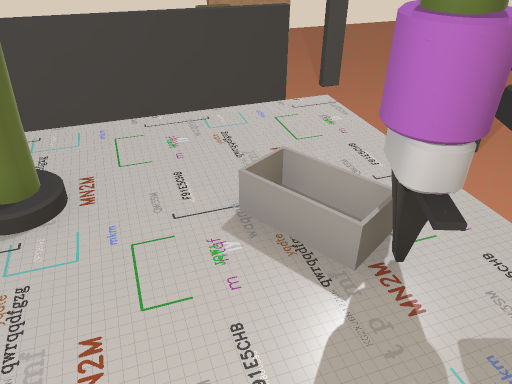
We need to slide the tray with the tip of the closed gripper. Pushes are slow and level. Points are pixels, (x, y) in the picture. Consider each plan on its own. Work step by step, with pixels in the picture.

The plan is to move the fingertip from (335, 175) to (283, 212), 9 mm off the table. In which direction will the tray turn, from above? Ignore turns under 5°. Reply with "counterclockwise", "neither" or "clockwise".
Center of mass: (314, 205)
Looking along the push, its line passes 23 mm right of the center of mass.
Pushing on the right turns it counterclockwise.
Answer: counterclockwise

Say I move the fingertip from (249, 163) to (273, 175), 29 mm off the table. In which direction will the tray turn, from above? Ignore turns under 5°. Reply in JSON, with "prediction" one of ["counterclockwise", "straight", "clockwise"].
Center of mass: (314, 205)
The line of the push goes through the center of mass.
That leaves almost no lever to turn it.
Answer: {"prediction": "straight"}

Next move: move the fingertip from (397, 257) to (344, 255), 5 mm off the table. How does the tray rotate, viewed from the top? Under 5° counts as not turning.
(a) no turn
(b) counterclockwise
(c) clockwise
Center of mass: (314, 205)
Looking along the push, its line passes 55 mm left of the center of mass.
Pushing on the left turns it clockwise.
Answer: c

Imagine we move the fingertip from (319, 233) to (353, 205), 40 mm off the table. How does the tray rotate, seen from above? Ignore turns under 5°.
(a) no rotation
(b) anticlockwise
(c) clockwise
Center of mass: (314, 205)
Looking along the push, its line passes 42 mm right of the center of mass.
Pushing on the right turns it counterclockwise.
Answer: b

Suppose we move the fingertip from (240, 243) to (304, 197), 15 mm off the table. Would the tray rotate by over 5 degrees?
Center of mass: (314, 205)
Looking along the push, its line passes 17 mm left of the center of mass.
Pushing on the left turns it clockwise.
Answer: Yes.

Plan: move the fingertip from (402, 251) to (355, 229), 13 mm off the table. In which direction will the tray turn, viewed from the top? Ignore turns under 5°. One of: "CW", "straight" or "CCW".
Center of mass: (314, 205)
The line of the push goes through the center of mass.
That leaves almost no lever to turn it.
Answer: straight

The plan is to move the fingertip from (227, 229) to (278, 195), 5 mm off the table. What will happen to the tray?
Center of mass: (314, 205)
Looking along the push, its line passes 47 mm left of the center of mass.
Pushing on the left turns it clockwise.
Answer: It slides, and turns clockwise by about 35° (seen from above).

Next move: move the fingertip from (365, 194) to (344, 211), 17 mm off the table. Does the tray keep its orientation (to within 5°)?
Center of mass: (314, 205)
Looking along the push, its line passes 26 mm left of the center of mass.
Pushing on the left turns it clockwise.
Answer: No.
